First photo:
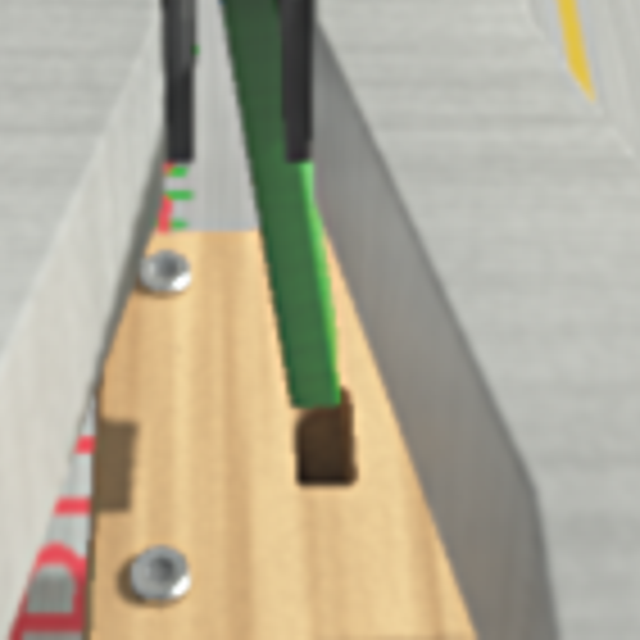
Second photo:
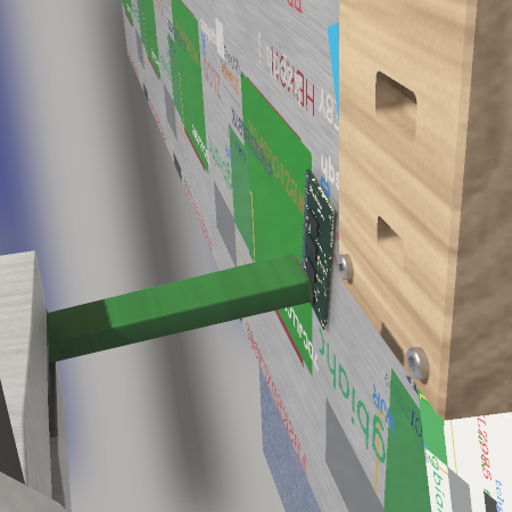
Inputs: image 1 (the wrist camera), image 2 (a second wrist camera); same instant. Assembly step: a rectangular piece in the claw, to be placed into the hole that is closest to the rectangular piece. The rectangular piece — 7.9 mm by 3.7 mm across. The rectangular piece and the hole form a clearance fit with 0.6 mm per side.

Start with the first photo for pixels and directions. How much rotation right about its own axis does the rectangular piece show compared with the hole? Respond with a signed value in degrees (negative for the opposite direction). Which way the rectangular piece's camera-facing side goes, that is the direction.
-0.9
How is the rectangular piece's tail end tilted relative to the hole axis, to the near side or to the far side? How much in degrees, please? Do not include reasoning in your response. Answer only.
0.4 degrees to the far side
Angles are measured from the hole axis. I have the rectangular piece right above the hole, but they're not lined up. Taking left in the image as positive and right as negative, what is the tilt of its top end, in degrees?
6.9°
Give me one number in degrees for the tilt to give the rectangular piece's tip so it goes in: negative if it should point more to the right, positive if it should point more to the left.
+6.9°
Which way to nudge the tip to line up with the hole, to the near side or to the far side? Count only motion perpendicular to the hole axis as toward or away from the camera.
Far side
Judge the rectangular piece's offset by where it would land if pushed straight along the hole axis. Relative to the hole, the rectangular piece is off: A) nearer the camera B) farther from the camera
A
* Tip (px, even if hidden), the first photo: (313, 365)
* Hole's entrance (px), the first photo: (324, 436)
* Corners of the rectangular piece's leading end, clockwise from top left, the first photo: (293, 328), (331, 324), (335, 404), (295, 408)
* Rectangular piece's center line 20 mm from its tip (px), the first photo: (281, 166)
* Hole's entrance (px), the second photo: (389, 242)
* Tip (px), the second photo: (304, 276)
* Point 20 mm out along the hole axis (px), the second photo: (246, 263)
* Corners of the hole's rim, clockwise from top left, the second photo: (377, 213), (404, 241), (402, 272), (376, 243)
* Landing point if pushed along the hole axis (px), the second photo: (401, 262)
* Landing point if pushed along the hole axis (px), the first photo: (312, 481)
